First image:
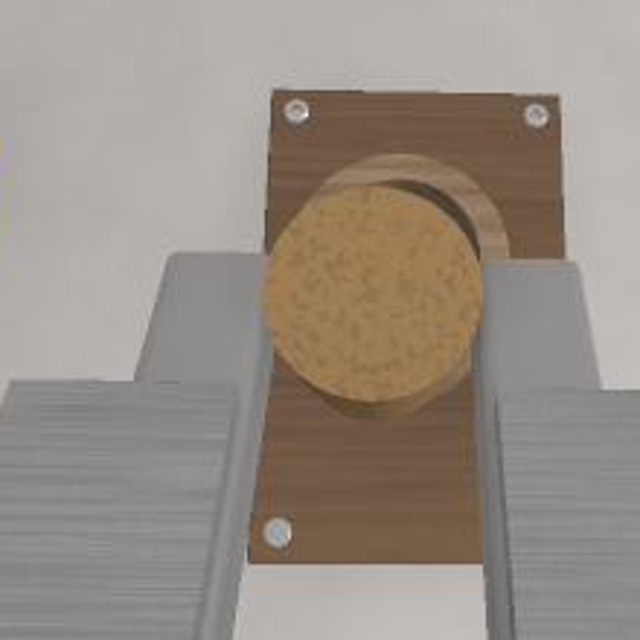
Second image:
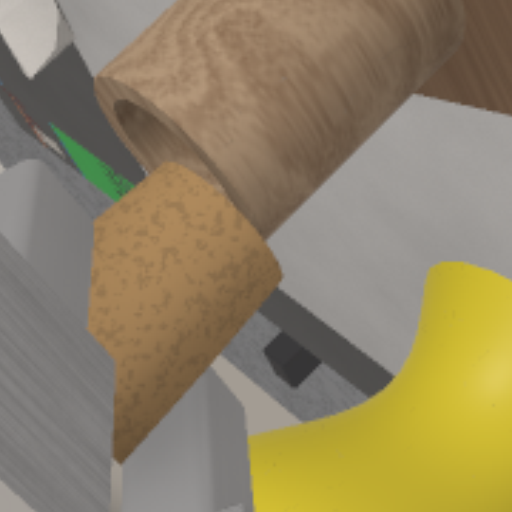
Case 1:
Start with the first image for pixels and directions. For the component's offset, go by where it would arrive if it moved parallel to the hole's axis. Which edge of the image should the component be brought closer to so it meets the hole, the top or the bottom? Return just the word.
top
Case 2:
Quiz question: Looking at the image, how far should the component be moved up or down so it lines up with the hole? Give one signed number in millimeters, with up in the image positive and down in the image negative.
+14.9 mm
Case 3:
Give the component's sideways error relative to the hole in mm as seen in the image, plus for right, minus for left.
-3.3 mm
